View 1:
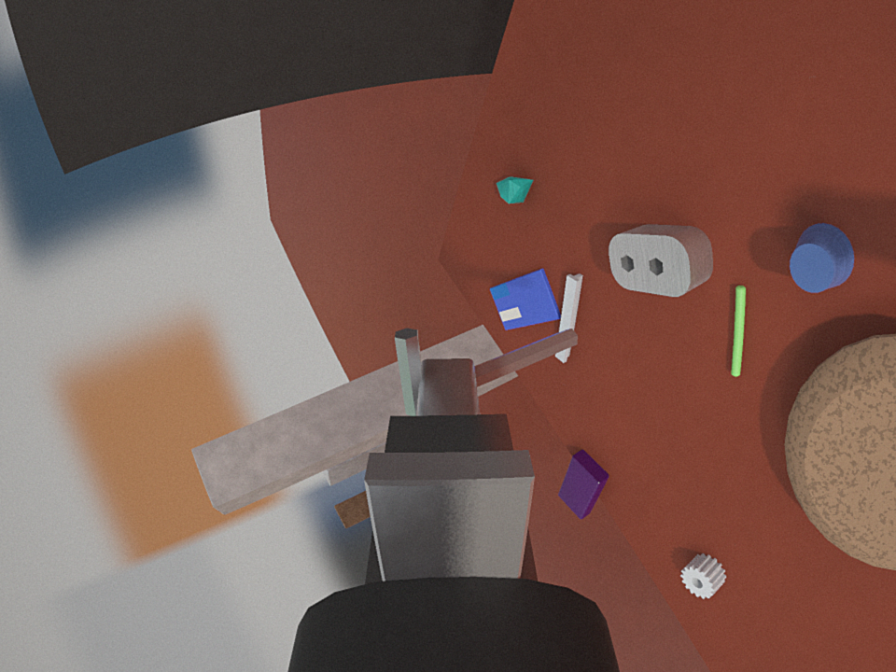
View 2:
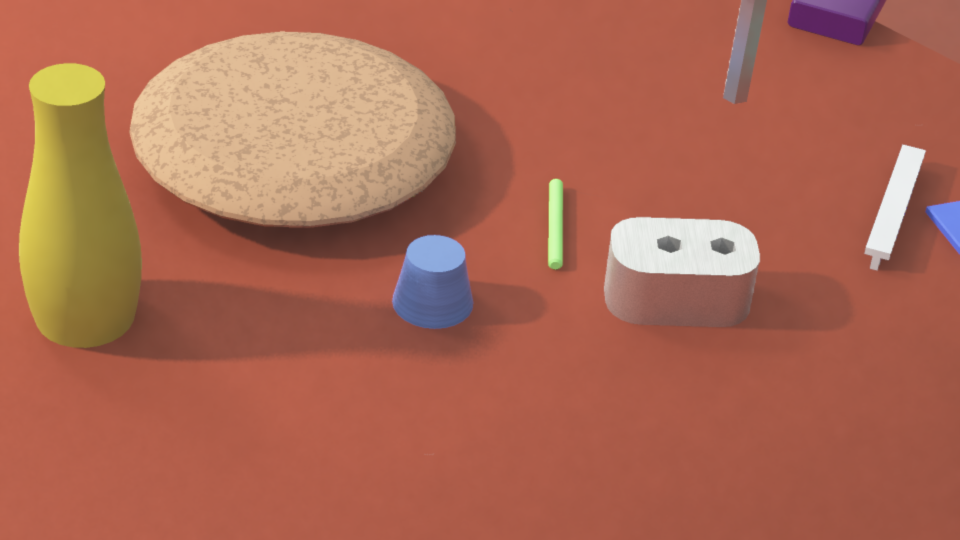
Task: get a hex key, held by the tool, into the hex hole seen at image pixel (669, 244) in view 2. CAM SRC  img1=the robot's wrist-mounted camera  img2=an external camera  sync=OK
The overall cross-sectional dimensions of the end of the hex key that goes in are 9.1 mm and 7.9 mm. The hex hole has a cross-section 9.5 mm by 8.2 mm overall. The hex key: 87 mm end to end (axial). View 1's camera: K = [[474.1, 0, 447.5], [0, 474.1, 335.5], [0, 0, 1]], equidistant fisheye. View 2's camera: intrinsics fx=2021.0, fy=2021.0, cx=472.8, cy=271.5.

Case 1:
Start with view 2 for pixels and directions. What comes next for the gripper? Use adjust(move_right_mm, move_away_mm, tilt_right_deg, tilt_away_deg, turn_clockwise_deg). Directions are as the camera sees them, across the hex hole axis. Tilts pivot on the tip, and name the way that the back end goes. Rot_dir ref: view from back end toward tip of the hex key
adjust(-13.4, -26.2, -1, 4, -11)
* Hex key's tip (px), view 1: (572,336)
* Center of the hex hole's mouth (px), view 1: (656,266)
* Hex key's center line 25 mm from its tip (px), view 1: (531,353)
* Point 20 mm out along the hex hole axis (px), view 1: (631,278)
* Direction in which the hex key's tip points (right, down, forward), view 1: [0.85, -0.30, 0.43]
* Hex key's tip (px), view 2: (735,97)
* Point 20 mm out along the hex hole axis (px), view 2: (676,196)
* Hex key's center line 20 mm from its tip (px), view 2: (744,48)
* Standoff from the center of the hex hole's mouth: 0.0448 m
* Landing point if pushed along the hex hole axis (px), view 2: (716,204)
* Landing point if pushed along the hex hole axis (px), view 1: (631,305)
